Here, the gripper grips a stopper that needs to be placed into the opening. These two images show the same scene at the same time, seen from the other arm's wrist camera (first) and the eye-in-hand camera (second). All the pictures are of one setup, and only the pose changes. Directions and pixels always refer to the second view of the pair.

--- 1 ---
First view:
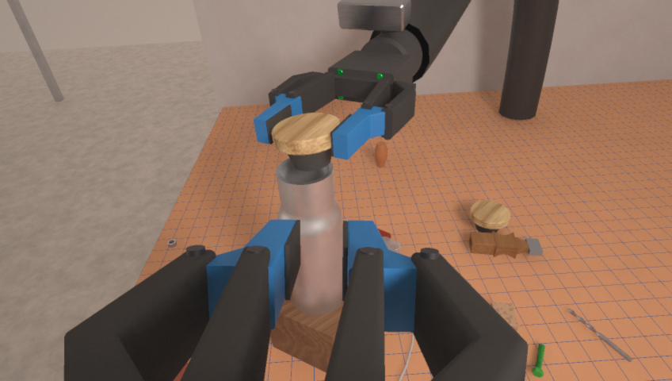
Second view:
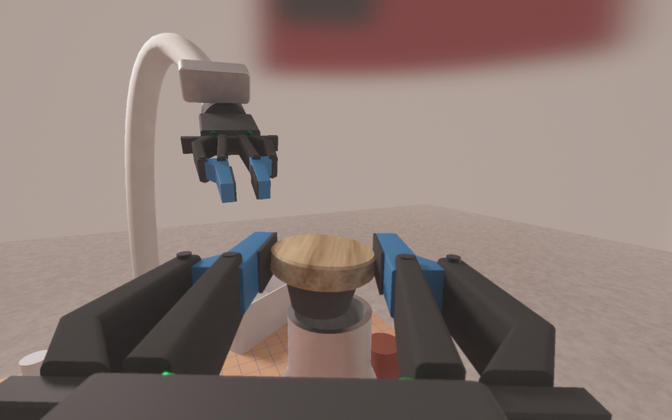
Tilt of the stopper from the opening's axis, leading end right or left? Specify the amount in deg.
4° left
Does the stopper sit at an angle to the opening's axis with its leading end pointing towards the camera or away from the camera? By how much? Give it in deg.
0°
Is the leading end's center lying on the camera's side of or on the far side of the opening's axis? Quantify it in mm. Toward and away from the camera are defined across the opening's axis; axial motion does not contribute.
3.5 mm to the camera's side

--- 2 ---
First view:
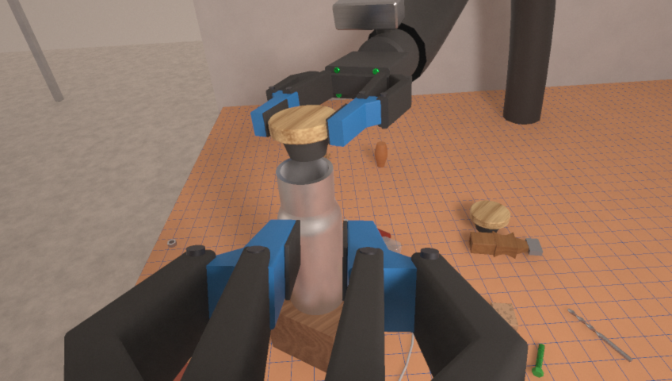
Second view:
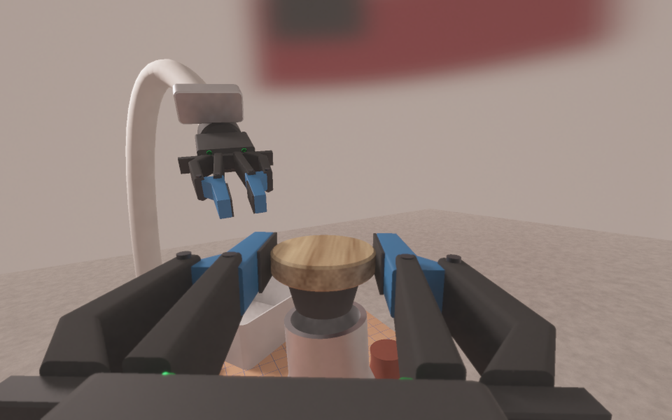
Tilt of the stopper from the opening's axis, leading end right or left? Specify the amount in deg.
3° left
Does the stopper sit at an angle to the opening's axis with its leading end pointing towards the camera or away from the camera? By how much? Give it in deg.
2° away
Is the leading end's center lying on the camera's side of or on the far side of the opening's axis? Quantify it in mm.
6.3 mm to the camera's side

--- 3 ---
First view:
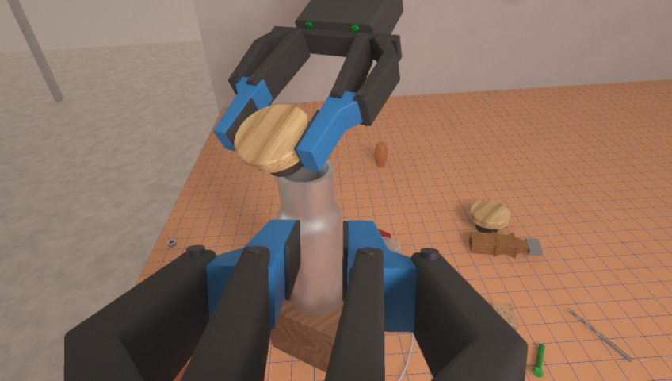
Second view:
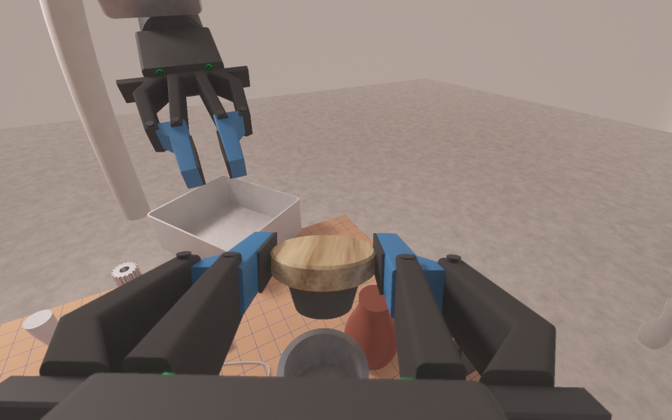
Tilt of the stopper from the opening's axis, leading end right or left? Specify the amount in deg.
2° left
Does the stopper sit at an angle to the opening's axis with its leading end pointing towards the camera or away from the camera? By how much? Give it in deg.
23° towards
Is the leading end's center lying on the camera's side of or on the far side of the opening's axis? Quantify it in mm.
19.4 mm to the far side
